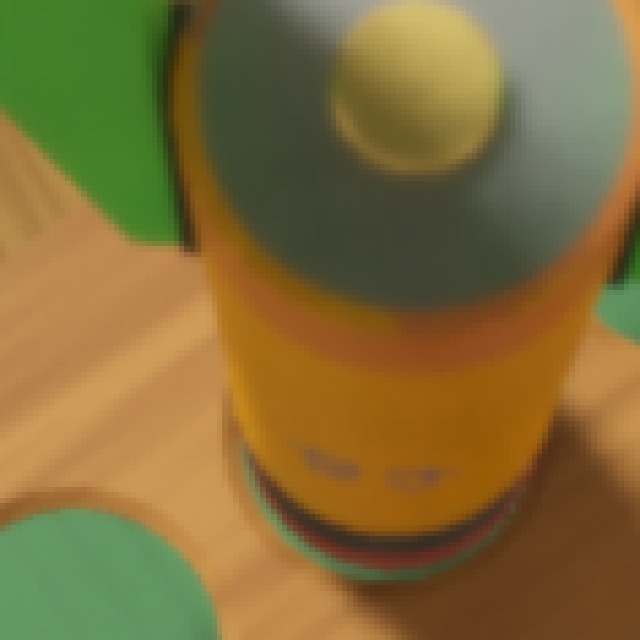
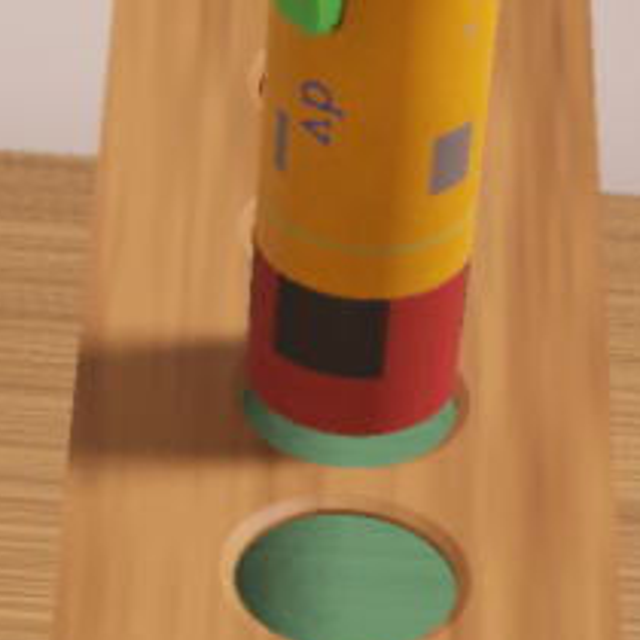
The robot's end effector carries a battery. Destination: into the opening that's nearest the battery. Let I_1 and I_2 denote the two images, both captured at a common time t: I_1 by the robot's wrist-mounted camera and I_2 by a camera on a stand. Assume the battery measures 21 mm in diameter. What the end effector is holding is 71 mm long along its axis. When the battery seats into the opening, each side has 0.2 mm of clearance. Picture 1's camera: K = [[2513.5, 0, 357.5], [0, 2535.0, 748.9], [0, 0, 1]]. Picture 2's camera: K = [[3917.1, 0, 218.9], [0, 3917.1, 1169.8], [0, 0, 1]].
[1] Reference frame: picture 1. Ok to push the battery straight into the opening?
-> Yes. It's lined up and straight, so push it straight in.
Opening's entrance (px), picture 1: (388, 430)
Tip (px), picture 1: (390, 423)
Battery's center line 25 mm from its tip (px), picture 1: (397, 340)
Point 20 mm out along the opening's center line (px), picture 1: (392, 368)
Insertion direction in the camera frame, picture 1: [0.00, 0.07, 1.00]
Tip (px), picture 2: (350, 373)
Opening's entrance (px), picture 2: (349, 395)
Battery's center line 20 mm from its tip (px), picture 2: (365, 202)
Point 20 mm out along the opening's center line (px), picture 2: (364, 226)
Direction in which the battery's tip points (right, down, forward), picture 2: [-0.05, 0.67, 0.75]
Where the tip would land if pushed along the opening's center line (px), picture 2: (348, 396)
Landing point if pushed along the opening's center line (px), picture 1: (390, 430)
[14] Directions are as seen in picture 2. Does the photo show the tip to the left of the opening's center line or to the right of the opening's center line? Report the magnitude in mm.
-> 0.1 mm left
